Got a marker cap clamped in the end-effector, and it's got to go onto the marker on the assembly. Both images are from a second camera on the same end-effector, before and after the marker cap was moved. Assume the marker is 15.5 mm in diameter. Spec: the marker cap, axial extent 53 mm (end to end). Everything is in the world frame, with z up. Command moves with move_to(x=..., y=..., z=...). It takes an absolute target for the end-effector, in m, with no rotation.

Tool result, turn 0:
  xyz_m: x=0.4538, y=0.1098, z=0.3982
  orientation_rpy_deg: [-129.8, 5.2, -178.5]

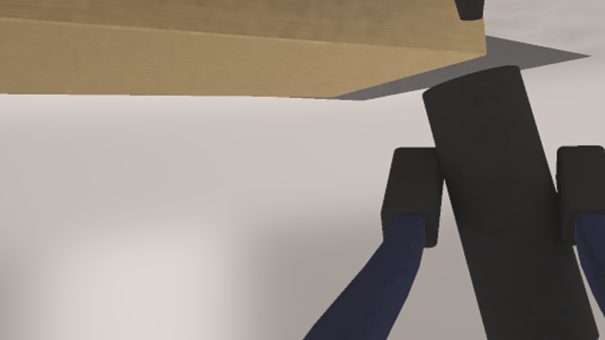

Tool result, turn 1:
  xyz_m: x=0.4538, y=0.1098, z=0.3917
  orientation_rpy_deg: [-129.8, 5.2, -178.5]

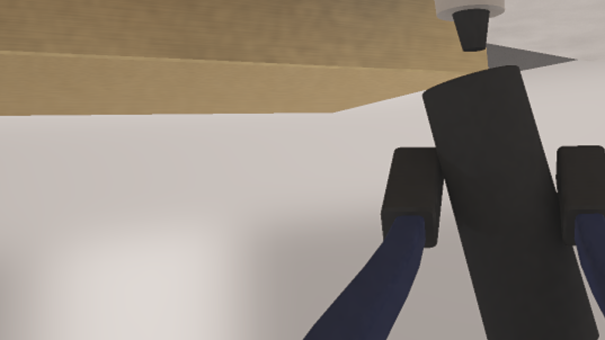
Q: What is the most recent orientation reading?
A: [-129.8, 5.2, -178.5]
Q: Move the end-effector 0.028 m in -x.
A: move_to(x=0.4258, y=0.1098, z=0.3917)
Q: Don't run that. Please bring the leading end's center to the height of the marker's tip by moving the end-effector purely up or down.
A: move_to(x=0.4538, y=0.1098, z=0.3859)
